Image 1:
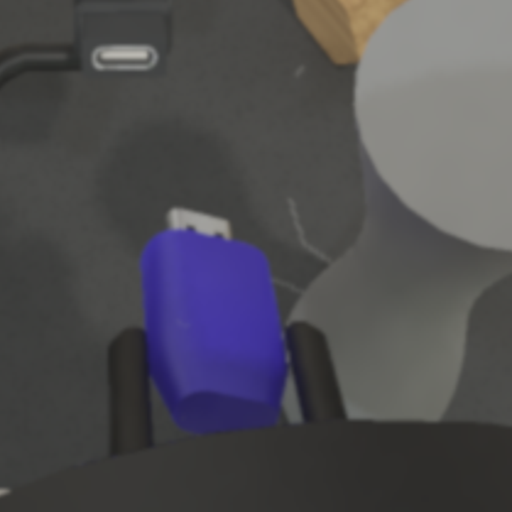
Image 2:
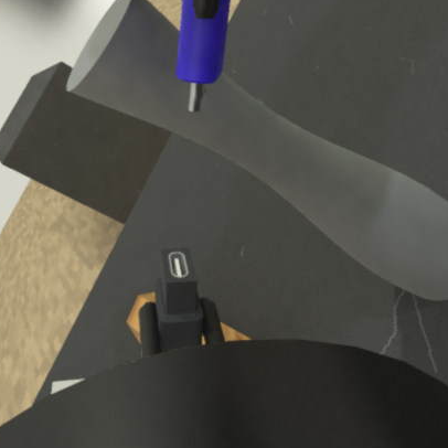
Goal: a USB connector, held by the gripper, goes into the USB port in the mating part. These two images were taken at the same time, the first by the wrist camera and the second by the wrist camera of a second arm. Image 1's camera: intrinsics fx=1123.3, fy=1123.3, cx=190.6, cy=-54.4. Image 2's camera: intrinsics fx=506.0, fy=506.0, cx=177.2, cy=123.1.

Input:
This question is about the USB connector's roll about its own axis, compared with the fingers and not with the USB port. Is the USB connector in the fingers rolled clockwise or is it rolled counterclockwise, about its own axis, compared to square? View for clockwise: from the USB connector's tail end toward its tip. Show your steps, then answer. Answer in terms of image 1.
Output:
Across its tip, its midline runs from (168, 213) to (229, 228)
Square in the fingers, that would run from (165, 222) to (232, 220)
So it's rolled about 20° clockwise
Answer: clockwise
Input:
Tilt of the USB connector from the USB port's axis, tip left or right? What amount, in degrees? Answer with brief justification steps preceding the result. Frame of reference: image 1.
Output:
Tip at (199, 221)
20 mm back along its center line: (216, 346)
If it were straight, that would be at (215, 335)
The difference has a component of 0.2 px right
At about 9.34 px/mm, that's 0.2 / 9.34 = 0.0 mm
Its tail end leans asin(0.0 / 20) = 0° that way
Answer: 0 degrees
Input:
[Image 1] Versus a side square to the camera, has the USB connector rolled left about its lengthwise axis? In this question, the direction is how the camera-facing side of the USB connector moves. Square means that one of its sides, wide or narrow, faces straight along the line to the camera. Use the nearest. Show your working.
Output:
Across its tip, its midline runs from (168, 213) to (229, 228)
Square to the camera, that would run from (166, 225) to (231, 216)
So it's rolled about 28° right
Answer: no
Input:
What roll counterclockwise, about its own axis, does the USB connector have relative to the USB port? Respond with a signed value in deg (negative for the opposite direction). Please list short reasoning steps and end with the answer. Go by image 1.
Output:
Across its tip, its midline runs from (168, 213) to (229, 228)
Matched to the USB port, that would run from (165, 222) to (232, 220)
So it's rolled about 20° clockwise
Answer: -20
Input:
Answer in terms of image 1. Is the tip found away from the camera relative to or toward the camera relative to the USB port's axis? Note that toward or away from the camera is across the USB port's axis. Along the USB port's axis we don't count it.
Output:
away
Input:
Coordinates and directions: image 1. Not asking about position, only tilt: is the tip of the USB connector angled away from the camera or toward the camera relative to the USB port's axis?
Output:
toward
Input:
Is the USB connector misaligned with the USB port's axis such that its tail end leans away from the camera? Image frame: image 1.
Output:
yes
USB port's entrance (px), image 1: (124, 57)
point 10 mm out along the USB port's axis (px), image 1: (126, 91)
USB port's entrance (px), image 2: (178, 264)
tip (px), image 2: (196, 107)
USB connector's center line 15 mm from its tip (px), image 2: (203, 38)
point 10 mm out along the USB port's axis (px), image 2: (178, 224)
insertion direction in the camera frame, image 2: [-0.01, 0.94, 0.34]
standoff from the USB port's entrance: 33.8 mm
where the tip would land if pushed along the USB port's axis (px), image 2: (193, 242)
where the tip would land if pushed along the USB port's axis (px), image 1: (179, 85)
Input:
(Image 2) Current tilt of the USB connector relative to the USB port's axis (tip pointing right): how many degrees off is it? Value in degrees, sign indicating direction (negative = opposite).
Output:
-4
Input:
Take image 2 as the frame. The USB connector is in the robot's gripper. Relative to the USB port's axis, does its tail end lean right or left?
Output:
right
